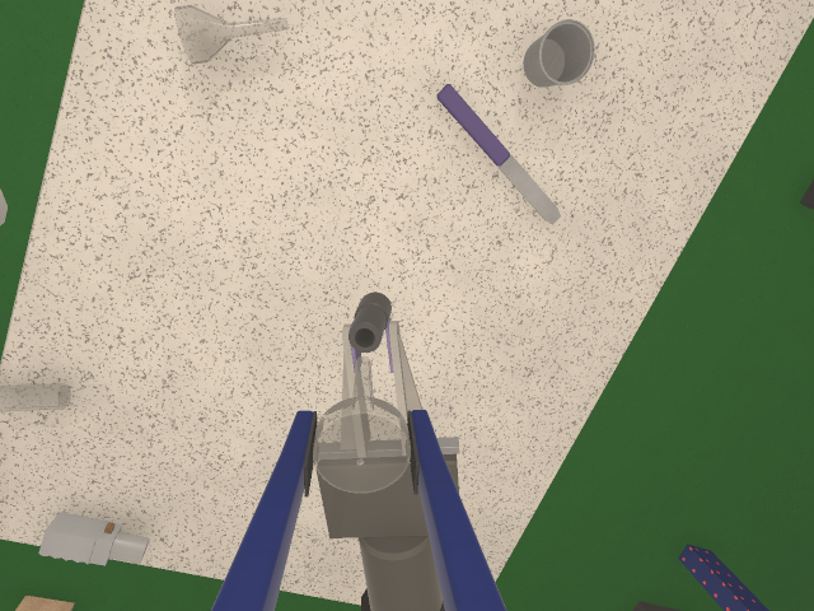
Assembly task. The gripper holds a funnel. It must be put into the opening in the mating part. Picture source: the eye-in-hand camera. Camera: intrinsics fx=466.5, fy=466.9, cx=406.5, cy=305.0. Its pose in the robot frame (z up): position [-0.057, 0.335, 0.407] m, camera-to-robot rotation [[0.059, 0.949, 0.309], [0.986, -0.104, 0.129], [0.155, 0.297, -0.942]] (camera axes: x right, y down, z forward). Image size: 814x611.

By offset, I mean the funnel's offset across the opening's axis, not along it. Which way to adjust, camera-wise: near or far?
Far.
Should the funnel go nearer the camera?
No
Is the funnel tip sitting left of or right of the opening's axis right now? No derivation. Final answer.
right
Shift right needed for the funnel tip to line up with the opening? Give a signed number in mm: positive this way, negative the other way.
-4
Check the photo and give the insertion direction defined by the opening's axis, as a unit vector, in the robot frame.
[-0.02, 0.21, -0.98]
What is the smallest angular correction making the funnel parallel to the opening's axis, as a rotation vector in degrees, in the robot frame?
[8, -1, 0]
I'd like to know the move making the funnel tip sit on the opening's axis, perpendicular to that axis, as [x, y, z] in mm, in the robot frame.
[-0.2, -3.6, -0.8]
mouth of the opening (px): [364, 338]
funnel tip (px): [363, 362]
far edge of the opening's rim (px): [361, 346]
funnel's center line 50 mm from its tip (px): [362, 419]
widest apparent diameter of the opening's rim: 21 px
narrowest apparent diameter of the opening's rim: 19 px
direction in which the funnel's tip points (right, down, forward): [-0.08, -0.34, 0.94]
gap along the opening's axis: 31 mm
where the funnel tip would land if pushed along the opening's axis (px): [371, 338]
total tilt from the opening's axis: 7.8 deg
